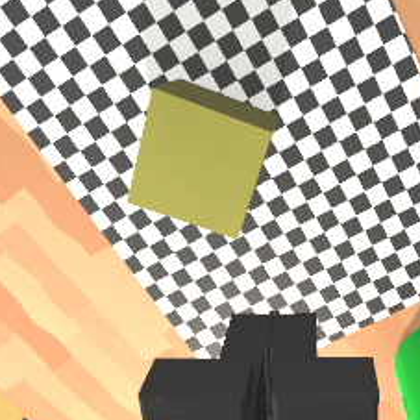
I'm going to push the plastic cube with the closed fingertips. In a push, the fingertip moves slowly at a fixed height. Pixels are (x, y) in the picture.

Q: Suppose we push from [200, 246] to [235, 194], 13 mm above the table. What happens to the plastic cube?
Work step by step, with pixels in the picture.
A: In the picture, it goes mostly up.
The center of mass is at [207, 156]. Projected to the push's height, it's at [212, 150].
The push's line passes right of the center of mass.
Pushing up, right of the center of mass, turns it counterclockwise.
Answer: It slides, and turns counterclockwise by about 20° (seen from above).
